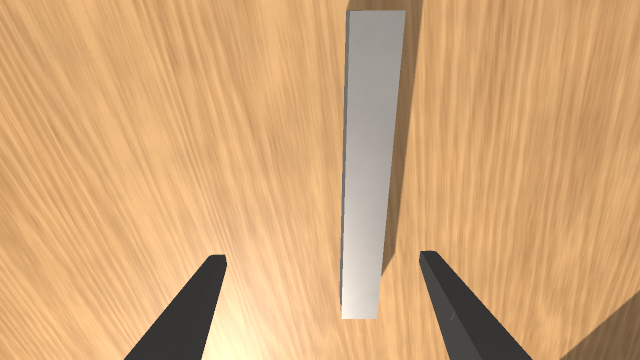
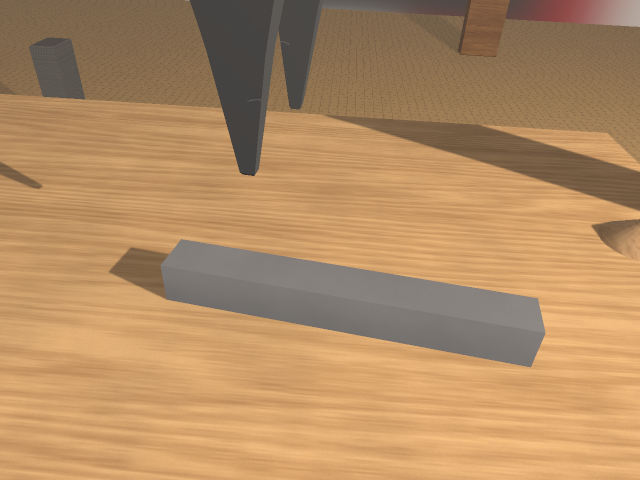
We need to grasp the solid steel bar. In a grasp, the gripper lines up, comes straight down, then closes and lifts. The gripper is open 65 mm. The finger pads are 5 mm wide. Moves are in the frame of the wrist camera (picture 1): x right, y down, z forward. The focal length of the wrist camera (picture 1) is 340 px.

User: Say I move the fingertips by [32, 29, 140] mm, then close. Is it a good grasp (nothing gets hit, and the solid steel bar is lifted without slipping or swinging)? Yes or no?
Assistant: No

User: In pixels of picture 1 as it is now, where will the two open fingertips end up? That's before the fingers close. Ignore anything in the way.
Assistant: [321, 253] and [408, 252]
